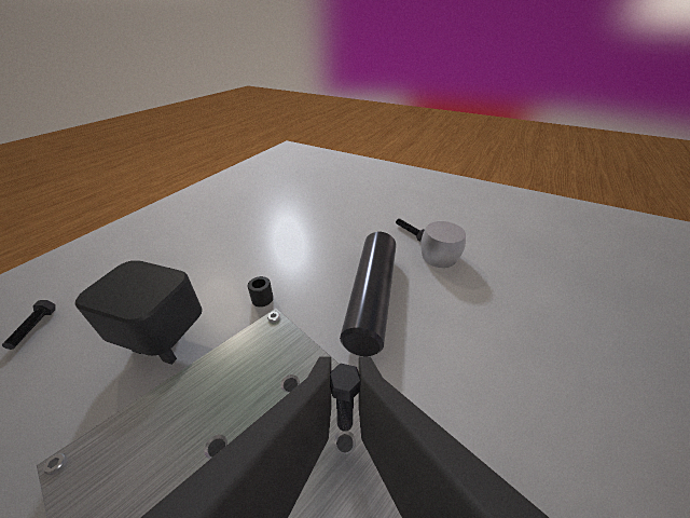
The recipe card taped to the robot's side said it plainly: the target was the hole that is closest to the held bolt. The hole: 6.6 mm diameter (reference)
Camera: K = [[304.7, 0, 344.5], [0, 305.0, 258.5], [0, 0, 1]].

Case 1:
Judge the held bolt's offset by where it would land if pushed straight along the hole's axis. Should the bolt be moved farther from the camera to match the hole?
No
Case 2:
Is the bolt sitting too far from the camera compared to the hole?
Yes
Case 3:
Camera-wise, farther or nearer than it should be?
Farther
